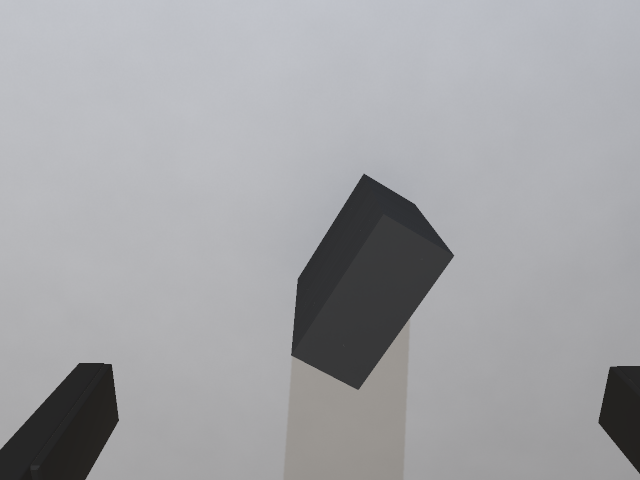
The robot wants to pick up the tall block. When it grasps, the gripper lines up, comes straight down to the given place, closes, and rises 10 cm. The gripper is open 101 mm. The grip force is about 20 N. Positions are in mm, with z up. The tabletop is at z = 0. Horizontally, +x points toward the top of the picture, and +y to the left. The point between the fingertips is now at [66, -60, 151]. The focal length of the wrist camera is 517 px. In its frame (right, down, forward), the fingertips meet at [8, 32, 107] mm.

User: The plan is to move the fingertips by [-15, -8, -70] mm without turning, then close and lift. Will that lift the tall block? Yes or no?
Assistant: No
